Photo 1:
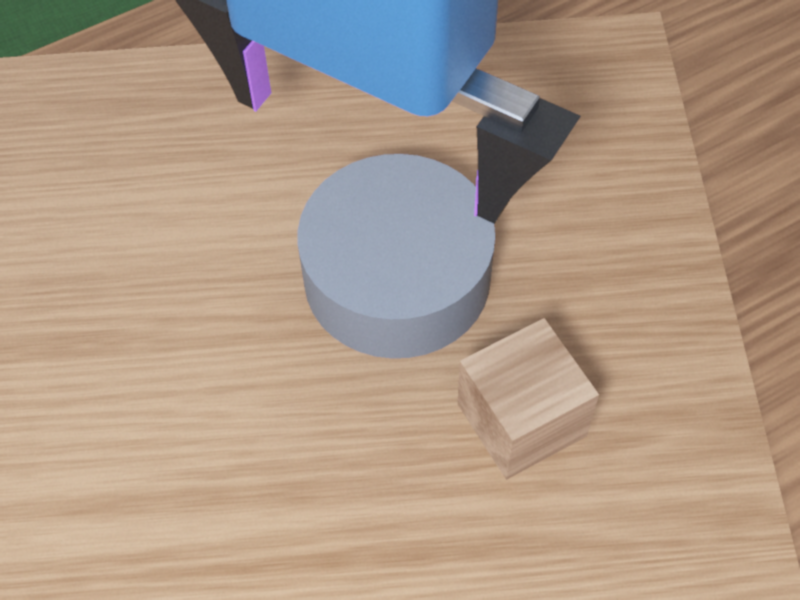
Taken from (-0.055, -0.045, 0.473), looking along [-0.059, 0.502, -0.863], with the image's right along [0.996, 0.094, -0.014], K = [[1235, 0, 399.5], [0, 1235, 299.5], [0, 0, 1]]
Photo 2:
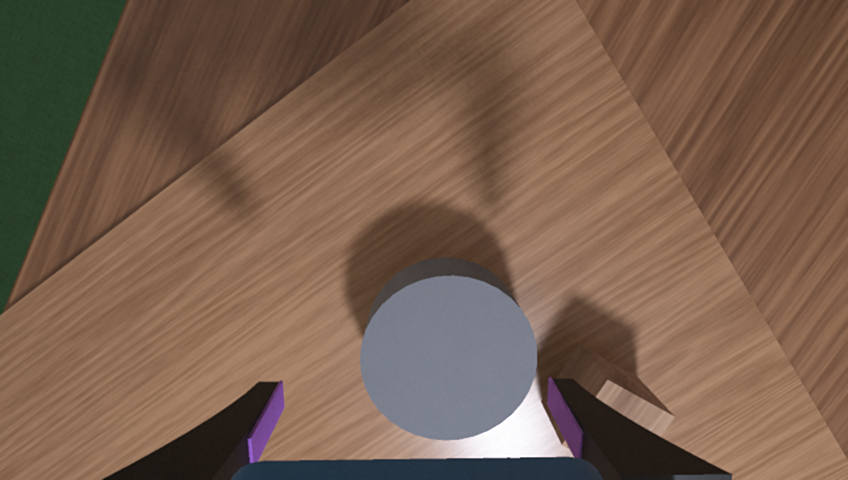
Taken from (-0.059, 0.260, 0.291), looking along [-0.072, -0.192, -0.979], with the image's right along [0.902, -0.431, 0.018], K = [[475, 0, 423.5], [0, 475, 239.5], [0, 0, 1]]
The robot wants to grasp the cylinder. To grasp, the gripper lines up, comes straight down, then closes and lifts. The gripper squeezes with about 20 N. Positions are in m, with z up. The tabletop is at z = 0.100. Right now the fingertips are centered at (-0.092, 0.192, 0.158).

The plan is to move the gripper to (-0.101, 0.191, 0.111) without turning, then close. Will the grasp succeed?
No
